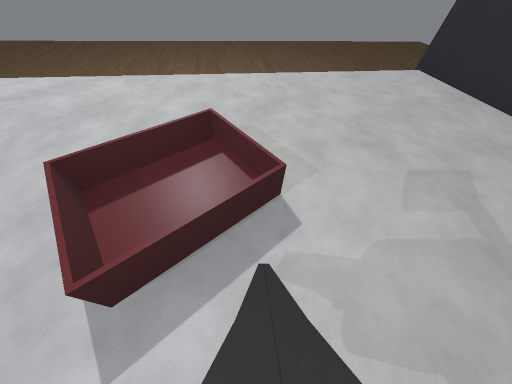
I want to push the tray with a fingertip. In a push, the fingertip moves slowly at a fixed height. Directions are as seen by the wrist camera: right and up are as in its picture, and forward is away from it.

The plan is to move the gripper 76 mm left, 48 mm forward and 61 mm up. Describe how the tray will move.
It slides along with almost no turn.

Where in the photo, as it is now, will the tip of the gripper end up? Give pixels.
(184, 189)

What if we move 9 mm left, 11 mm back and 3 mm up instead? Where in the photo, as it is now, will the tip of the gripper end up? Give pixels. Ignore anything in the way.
(250, 274)

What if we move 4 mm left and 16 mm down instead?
(257, 294)

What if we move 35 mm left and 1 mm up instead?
(215, 271)
